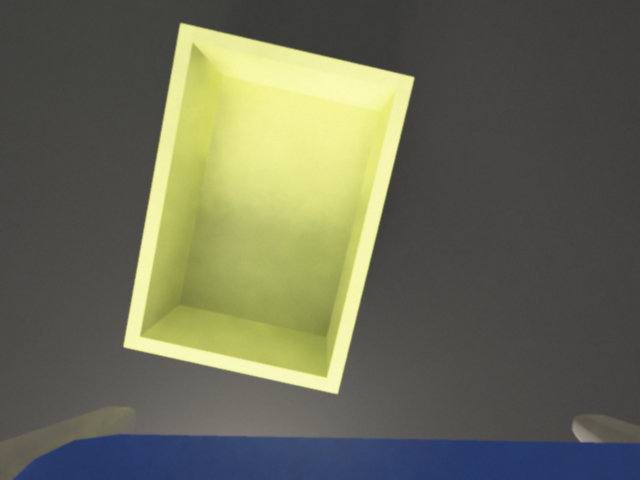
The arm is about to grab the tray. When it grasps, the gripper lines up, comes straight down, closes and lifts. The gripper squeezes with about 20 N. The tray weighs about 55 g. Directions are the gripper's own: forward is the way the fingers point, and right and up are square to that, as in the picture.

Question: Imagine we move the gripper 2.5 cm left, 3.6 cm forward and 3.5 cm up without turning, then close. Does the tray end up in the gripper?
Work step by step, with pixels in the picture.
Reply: Open fingertips: [100, 244] and [429, 248]
Their height above the table: 3.3 cm
Way in: clear.
The fingers overlap it by 0.6 cm from their tips.
Width at the pads: 6.6 cm
Once gripped, the pads press on it about 10° from head-on.
Weight: about 55 g
Center of mass: [272, 212], 0.9 cm horizontally from the middle of where it's gripped
The pads can hold that.
Answer: Yes.
